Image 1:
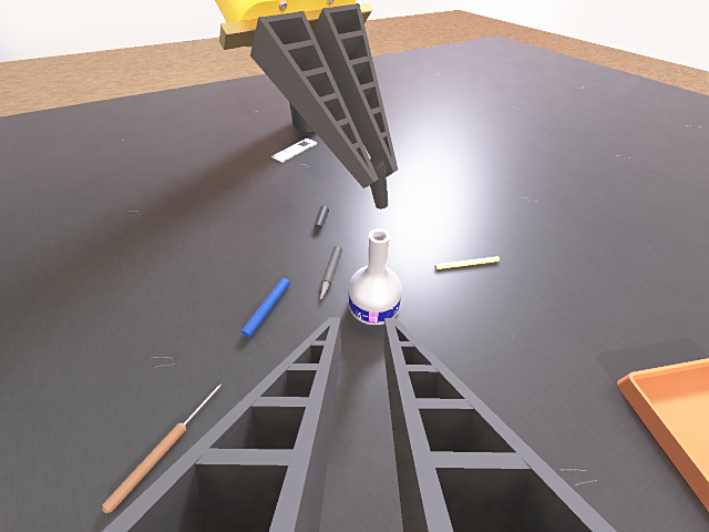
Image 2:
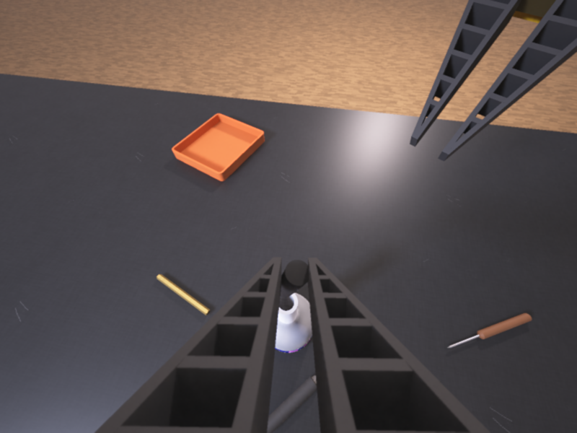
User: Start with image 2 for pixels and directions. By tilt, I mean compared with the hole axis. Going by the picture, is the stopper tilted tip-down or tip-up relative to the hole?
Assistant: tip-up
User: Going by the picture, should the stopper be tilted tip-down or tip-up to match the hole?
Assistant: tip-down
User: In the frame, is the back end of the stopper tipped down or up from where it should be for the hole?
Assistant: down
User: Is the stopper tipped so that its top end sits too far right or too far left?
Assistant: right
